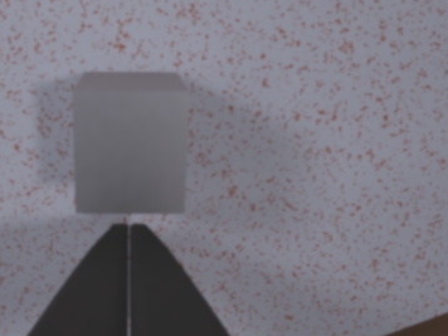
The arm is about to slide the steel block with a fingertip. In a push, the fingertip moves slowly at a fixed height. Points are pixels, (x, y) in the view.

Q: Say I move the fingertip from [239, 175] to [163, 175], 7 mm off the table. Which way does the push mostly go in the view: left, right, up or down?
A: left

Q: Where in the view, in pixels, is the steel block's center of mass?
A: [130, 136]

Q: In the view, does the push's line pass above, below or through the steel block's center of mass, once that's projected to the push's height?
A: Below it

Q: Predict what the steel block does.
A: It slides, and turns clockwise by about 30° (seen from above).
